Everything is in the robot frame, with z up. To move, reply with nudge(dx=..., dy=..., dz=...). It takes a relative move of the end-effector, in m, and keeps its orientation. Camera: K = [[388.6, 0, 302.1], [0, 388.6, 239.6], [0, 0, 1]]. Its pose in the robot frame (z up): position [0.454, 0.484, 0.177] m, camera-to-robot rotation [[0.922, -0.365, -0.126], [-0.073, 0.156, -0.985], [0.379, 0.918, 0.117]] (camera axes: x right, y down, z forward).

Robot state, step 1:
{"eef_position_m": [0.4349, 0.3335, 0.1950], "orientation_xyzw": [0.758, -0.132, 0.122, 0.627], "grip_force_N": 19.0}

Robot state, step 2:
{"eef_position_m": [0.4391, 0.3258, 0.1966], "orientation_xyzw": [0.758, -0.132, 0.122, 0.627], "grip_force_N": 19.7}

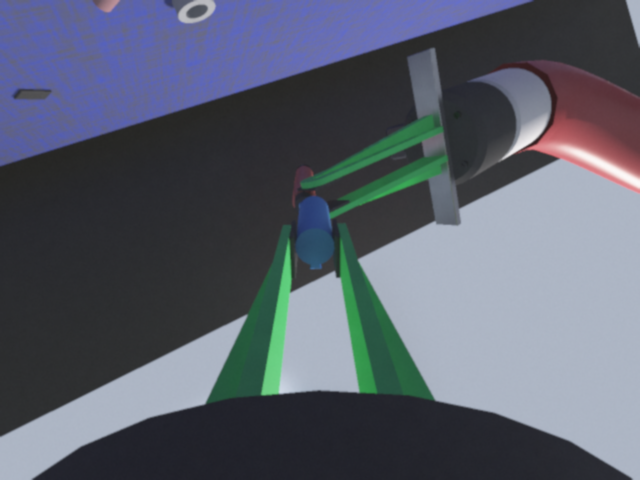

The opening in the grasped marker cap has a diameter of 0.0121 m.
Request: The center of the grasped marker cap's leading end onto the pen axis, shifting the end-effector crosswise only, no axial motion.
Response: nudge(dx=-0.0047, dy=0.0003, dz=-0.0019)
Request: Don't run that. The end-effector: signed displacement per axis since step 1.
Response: [0.0042, -0.0077, 0.0016]
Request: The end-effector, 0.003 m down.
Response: nudge(dx=0.0000, dy=0.0000, dz=-0.0030)
